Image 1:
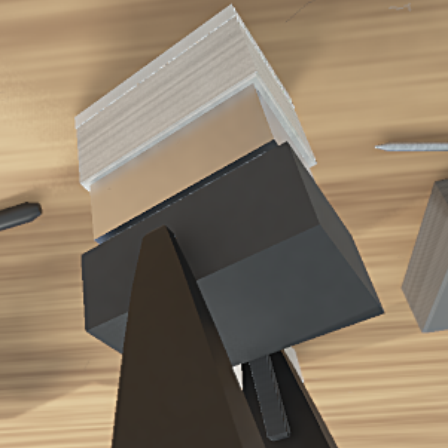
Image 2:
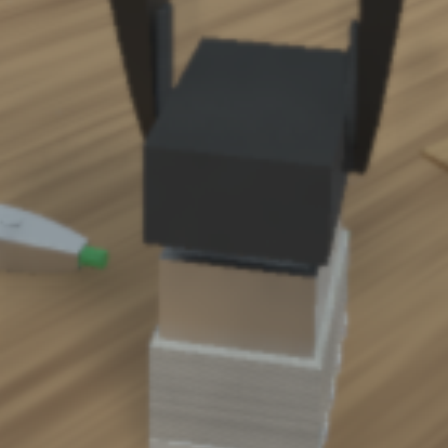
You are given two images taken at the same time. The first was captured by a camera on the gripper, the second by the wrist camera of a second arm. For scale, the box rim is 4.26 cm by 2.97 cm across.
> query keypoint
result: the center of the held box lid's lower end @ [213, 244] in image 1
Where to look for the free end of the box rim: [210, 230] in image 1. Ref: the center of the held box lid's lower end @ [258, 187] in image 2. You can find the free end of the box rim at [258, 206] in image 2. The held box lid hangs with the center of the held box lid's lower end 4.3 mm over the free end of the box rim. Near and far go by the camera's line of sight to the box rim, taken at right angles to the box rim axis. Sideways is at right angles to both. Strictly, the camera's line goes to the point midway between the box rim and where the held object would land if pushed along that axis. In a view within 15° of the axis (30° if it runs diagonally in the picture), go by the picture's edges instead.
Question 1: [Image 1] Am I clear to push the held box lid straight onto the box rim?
Yes. It's lined up and straight, so push it straight on.
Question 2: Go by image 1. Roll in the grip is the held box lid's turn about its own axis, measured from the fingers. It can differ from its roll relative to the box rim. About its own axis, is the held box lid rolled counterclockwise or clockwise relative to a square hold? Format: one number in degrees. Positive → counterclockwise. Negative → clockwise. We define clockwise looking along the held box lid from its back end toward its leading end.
0
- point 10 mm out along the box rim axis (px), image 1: [218, 264]
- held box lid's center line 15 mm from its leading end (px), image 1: [226, 300]
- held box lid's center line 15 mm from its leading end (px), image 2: [259, 120]
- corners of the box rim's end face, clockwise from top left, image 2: [209, 145], [344, 160], [316, 278], [159, 259]
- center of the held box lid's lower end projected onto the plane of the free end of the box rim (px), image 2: [258, 206]
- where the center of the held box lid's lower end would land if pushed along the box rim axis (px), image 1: [210, 230]
